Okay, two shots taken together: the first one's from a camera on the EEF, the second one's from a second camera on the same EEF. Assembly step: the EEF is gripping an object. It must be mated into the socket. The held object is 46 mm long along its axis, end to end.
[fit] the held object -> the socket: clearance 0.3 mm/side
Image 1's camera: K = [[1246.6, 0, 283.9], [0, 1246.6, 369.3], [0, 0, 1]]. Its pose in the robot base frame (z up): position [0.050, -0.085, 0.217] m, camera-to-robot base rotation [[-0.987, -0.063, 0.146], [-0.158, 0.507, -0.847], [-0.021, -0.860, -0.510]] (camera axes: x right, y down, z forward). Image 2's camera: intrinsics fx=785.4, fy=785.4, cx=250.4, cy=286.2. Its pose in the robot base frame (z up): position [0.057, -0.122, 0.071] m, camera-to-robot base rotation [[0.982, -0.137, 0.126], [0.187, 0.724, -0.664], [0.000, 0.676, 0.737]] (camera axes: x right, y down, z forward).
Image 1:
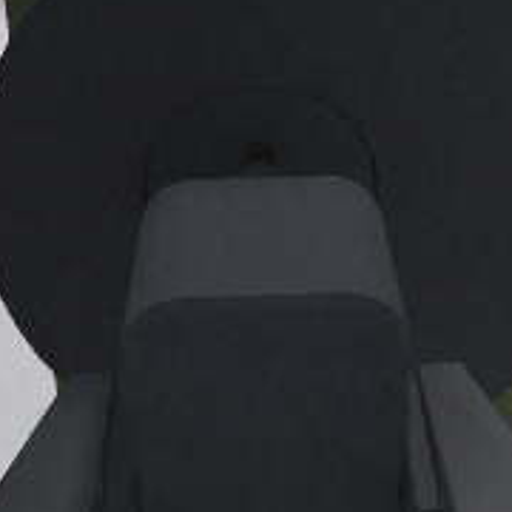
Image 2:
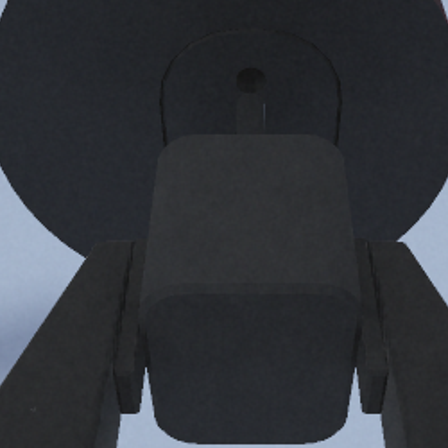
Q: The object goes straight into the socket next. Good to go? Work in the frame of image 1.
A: Yes. It's lined up and straight, so slide it straight in.
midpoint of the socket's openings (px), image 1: (261, 229)
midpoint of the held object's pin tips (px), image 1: (262, 249)
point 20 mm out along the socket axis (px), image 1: (263, 301)
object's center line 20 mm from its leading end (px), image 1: (264, 325)
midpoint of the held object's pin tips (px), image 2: (250, 151)
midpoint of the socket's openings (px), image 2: (250, 129)
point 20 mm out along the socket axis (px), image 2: (250, 208)
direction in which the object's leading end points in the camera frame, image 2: [0.00, -0.74, 0.68]
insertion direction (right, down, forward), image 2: [0.00, -0.74, 0.68]
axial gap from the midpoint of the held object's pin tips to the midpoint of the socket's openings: 6.0 mm
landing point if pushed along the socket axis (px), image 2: (250, 129)
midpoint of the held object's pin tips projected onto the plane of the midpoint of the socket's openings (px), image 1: (261, 229)
